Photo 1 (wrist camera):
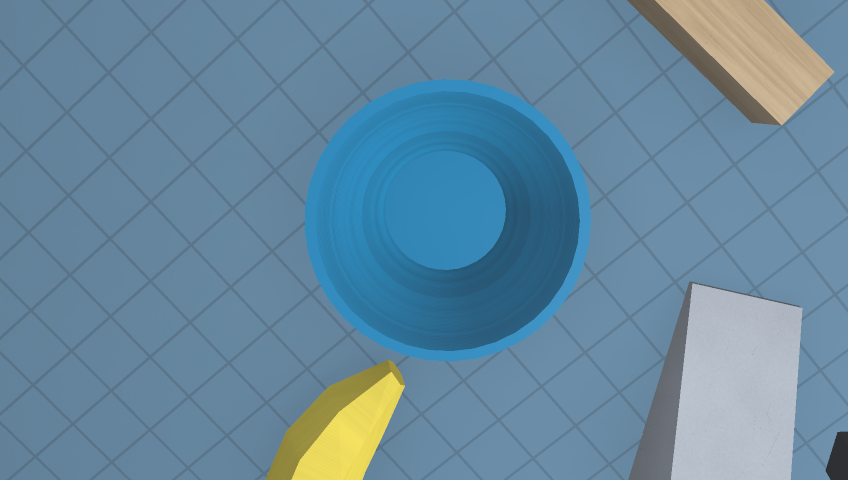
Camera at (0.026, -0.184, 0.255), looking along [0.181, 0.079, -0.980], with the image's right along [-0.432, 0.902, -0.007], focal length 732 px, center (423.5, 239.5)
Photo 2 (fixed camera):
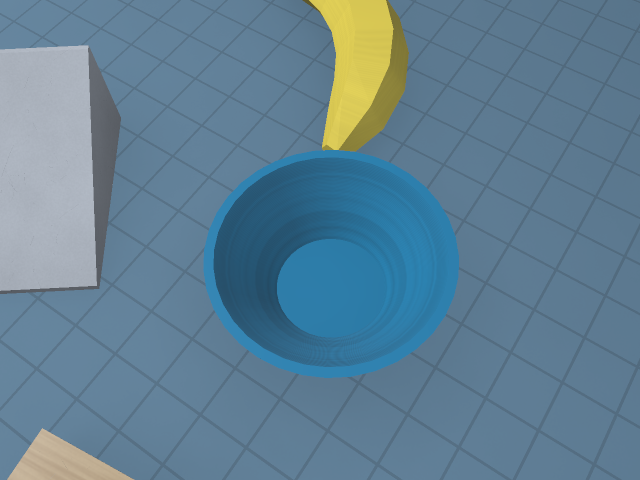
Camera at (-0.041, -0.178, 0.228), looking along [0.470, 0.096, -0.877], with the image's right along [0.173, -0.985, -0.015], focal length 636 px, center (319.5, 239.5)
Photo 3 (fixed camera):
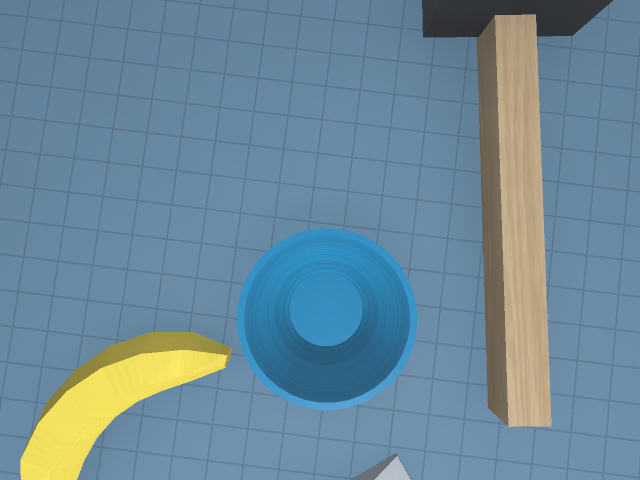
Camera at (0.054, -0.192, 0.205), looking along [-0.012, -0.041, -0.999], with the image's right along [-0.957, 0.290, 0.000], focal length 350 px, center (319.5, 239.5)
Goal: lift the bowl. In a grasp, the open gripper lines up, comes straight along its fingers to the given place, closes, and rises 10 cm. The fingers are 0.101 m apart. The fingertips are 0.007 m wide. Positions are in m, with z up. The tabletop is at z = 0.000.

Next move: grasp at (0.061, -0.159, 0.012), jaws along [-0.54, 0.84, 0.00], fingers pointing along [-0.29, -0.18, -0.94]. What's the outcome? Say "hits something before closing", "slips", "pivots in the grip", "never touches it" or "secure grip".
secure grip
